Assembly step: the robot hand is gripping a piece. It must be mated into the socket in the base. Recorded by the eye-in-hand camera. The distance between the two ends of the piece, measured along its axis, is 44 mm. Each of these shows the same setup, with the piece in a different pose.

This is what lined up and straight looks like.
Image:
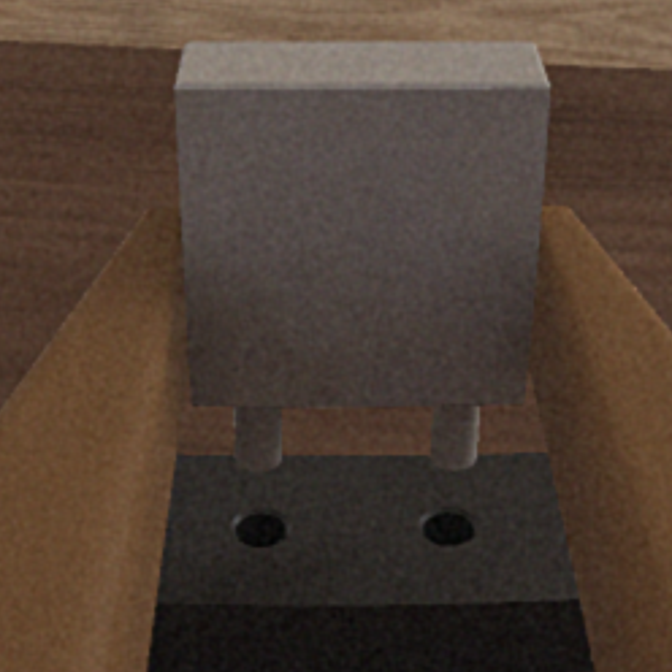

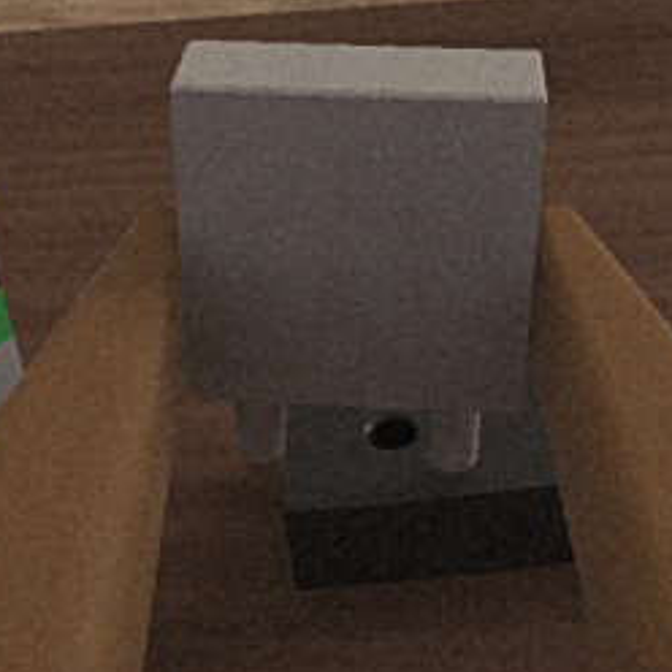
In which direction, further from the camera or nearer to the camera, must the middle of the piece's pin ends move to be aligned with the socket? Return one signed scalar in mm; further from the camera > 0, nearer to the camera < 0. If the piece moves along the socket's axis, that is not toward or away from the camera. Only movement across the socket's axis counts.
7.5
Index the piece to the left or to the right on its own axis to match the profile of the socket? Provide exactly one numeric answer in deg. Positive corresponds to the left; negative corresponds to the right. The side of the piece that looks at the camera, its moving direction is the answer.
-5
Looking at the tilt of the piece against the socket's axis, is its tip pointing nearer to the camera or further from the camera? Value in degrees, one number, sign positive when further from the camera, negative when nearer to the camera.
2
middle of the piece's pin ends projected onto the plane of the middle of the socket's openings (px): (359, 480)

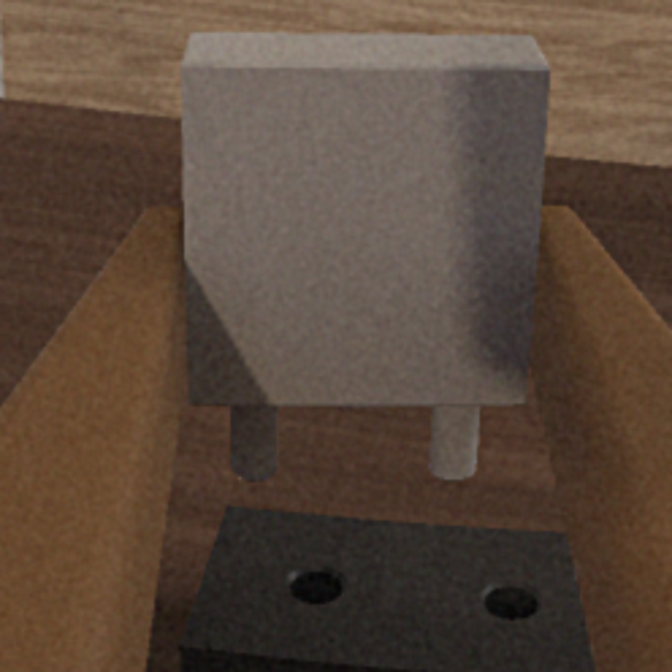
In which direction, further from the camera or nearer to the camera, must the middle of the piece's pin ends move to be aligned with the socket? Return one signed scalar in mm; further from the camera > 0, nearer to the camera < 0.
-5.1
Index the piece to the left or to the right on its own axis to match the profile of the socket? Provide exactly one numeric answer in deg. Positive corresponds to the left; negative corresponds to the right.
8
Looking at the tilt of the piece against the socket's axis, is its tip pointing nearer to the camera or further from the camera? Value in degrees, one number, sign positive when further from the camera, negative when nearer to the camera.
-1
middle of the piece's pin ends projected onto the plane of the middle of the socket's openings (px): (351, 559)
